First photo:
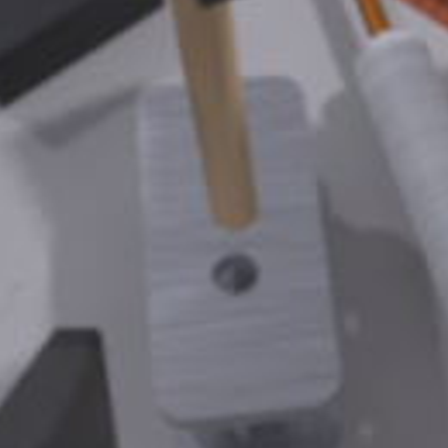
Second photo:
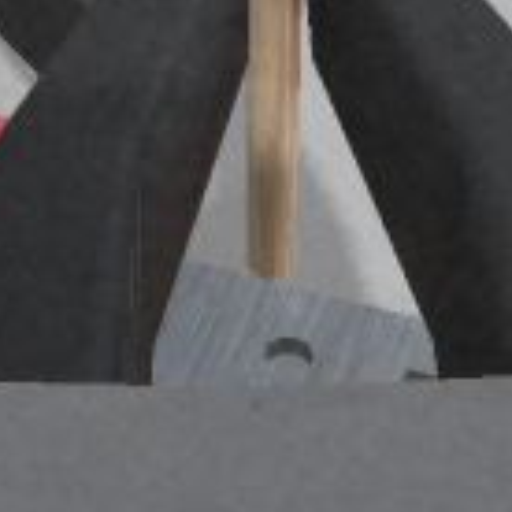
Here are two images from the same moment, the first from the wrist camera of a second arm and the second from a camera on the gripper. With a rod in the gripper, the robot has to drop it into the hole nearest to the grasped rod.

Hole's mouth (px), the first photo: [235, 274]
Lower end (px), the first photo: [234, 212]
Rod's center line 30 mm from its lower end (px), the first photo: [207, 46]
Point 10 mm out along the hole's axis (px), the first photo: [228, 235]
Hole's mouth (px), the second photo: [288, 355]
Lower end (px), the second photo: [270, 263]
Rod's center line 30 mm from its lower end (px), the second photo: [273, 72]
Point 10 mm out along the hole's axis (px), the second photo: [290, 306]
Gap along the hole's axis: 18.6 mm
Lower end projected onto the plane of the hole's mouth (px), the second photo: [268, 358]
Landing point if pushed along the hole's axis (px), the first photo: [247, 287]

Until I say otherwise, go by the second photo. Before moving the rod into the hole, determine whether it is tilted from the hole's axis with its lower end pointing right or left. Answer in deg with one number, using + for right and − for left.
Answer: 0

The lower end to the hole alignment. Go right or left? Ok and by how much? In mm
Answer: Right, 2.6 mm

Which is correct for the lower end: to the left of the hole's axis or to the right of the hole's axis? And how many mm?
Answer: Left, 2.6 mm

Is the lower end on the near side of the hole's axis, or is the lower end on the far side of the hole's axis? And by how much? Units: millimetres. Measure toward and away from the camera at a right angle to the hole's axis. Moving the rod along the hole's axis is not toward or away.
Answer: Near side, 0.6 mm

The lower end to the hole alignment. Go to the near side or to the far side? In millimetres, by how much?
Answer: Far side, 0.6 mm
